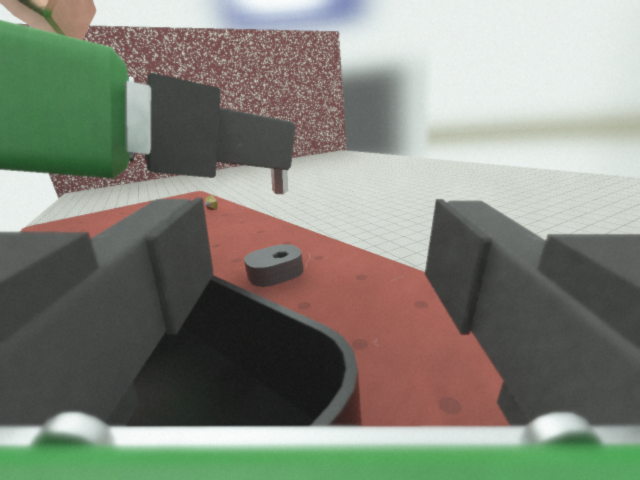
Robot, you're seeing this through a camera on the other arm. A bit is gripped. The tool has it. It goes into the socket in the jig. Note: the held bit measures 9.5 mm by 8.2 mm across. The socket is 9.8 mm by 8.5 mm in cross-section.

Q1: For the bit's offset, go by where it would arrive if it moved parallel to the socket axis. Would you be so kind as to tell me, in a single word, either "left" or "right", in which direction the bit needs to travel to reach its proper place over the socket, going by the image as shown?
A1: left
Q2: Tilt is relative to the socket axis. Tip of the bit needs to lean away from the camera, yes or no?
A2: No
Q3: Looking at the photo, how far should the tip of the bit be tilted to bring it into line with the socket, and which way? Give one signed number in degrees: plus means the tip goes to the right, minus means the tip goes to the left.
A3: 4.2°
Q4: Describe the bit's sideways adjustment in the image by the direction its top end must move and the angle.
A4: Left, 4.2°
